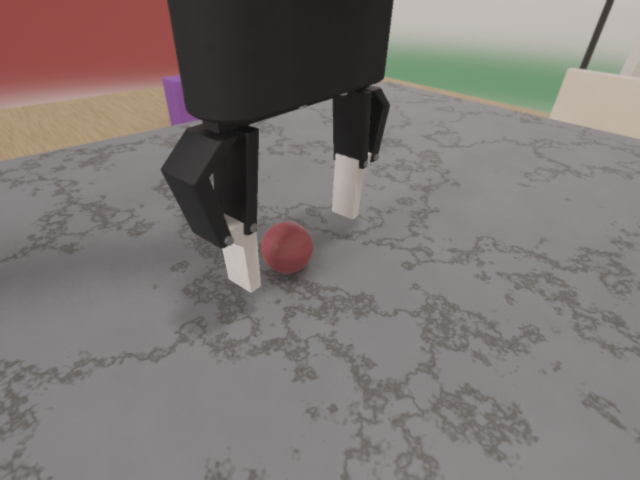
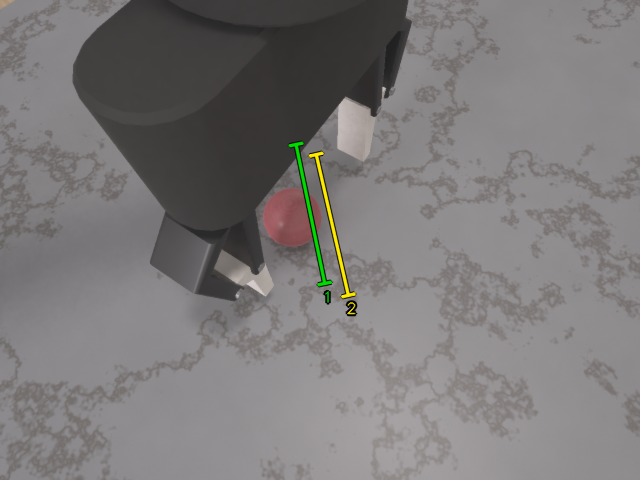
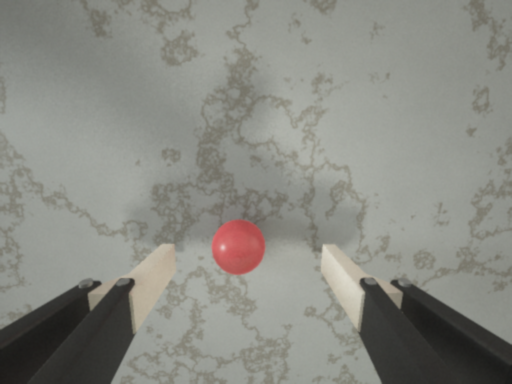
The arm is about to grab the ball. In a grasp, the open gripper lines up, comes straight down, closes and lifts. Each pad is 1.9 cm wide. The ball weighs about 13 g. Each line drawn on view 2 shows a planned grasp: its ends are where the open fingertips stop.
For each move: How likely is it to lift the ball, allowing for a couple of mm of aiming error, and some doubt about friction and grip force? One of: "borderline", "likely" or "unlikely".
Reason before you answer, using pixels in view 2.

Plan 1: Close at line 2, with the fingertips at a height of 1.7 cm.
Open fingertips: (316, 154) and (348, 295)
Way in: clear.
The fingers overlap it by 1.2 cm from their tips.
They only catch its edge, so the first finger pushes it aside.
Answer: unlikely
